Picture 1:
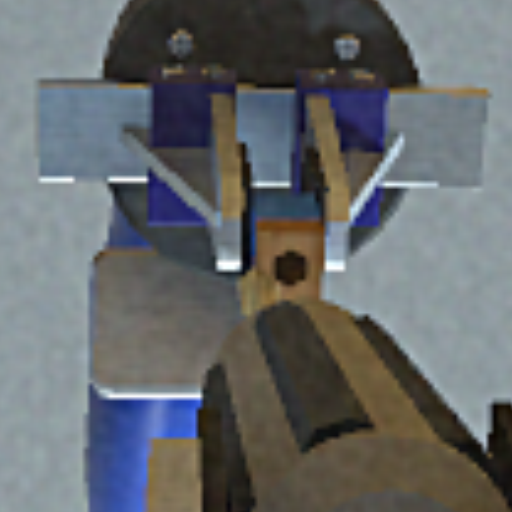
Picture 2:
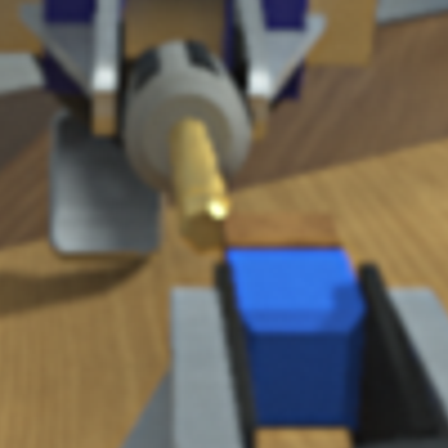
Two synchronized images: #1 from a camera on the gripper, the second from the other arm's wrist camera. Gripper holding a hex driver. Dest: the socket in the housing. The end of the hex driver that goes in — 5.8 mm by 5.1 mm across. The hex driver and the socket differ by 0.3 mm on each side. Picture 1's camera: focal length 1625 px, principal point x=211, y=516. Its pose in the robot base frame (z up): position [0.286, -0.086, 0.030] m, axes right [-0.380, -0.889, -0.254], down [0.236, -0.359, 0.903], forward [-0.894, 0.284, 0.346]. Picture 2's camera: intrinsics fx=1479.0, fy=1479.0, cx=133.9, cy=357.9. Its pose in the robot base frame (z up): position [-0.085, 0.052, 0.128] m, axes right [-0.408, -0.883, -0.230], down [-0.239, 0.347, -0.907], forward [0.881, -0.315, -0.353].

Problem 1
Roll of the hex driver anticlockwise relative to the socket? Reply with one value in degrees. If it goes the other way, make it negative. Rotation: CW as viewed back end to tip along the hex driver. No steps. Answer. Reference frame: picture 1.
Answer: 12
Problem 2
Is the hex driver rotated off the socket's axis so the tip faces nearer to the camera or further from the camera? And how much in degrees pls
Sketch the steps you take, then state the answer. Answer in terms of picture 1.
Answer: If it were straight, the hex driver would be seen about 19° from end-on
It's seen about 9° from end-on
Its back end leans 19 - 9 = 10° nearer to the camera, so its tip points further from the camera
Answer: Further, 10°
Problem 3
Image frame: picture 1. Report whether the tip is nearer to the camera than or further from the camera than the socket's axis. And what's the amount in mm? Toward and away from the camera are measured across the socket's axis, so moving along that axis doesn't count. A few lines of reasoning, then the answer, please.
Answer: Tip at x=255, y=287, socket at x=290, y=268
Gap along the axis ≈ 11.8 mm
Pushed straight in, it lands at x=251, y=263
Its miss has a component of 12.3 px nearer to the camera
Scale that way ≈ 6.03 px/mm
Offset = 12.3 / 6.03 = 2.0 mm
Answer: Nearer, 2.0 mm
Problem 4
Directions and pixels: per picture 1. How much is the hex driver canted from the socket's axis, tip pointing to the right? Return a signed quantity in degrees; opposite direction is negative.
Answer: -3
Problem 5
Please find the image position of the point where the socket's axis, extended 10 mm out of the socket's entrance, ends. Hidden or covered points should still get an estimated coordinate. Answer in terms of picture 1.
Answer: x=295, y=288
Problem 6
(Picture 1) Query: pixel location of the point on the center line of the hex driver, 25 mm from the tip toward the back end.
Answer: x=266, y=312
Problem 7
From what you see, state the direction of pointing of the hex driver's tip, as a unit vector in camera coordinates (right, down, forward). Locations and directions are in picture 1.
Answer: [-0.04, -0.28, 0.96]
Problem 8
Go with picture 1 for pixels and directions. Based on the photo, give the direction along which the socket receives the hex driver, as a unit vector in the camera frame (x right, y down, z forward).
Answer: [-0.03, -0.44, 0.90]
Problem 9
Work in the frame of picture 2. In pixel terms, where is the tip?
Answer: x=206, y=230
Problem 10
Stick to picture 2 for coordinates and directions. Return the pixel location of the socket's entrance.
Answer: x=274, y=268
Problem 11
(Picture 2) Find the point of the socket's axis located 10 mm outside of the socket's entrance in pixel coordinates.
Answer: x=266, y=231
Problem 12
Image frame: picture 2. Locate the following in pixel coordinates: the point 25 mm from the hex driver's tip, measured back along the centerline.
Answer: x=198, y=191
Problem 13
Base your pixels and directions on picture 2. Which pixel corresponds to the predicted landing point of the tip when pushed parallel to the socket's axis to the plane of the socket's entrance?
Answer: x=211, y=274
